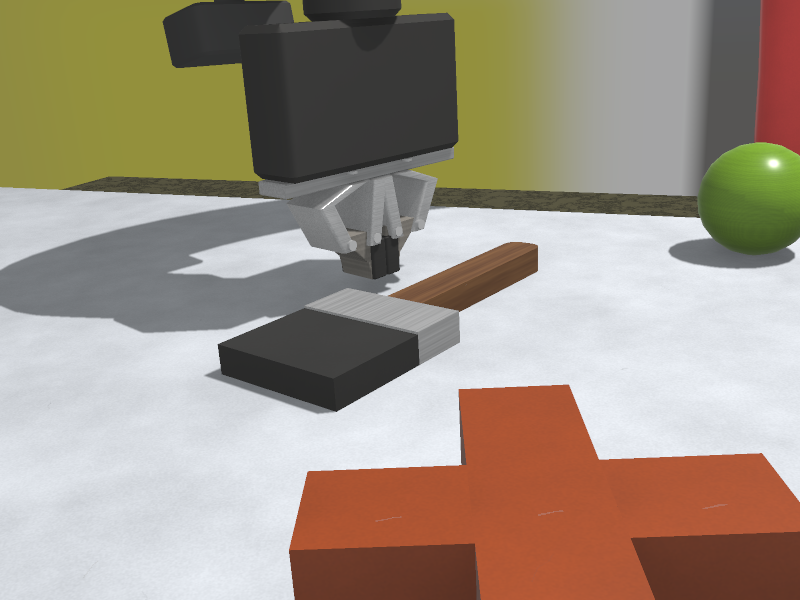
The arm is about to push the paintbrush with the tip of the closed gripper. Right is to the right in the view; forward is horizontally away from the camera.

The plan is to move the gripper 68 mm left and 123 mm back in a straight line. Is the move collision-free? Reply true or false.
false
